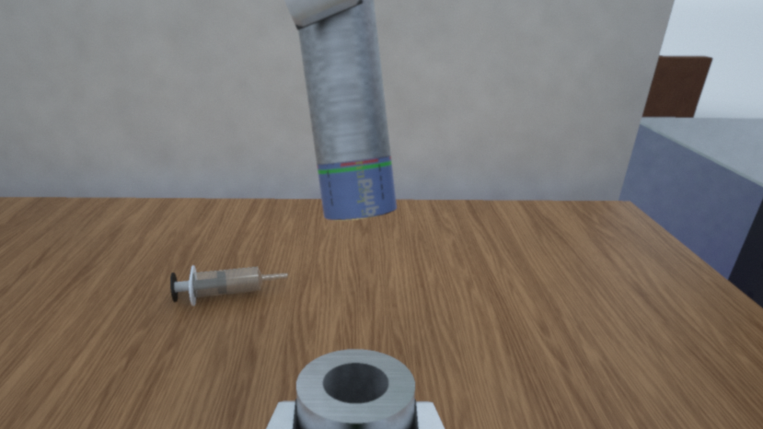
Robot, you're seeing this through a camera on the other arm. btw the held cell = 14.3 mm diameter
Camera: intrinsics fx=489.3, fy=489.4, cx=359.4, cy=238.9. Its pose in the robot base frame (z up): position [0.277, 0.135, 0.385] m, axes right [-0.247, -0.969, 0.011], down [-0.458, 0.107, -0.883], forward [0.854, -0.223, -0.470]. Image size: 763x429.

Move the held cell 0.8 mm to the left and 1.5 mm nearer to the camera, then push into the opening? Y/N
No. That move goes the wrong way. Tilt the held cell's tail end 7 deg to the right and 9 deg nearer to the camera, pivoting on its tip. Move the held cell 0.8 mm to the left and 1.5 mm further from the camera. Then guide it straight in.

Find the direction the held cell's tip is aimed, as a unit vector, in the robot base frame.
[-0.32, -0.06, -0.95]

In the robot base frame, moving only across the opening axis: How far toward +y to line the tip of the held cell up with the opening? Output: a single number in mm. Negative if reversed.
0.4

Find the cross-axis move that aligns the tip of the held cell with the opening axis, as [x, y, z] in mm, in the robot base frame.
[1.6, 0.4, -0.2]

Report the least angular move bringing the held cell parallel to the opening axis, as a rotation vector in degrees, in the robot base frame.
[5, -11, -1]
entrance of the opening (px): (355, 381)
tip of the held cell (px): (360, 214)
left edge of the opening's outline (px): (322, 381)
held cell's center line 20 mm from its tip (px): (347, 109)
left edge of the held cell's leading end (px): (324, 218)
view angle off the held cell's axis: 82 deg
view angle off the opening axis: 54 deg
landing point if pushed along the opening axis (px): (359, 386)
